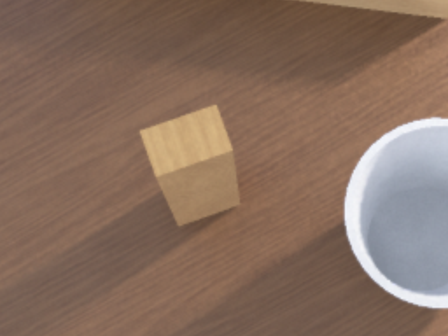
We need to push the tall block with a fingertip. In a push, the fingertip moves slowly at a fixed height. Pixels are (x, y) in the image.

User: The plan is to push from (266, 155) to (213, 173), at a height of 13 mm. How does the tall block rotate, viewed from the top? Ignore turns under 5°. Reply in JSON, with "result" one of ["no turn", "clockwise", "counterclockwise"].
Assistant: {"result": "counterclockwise"}
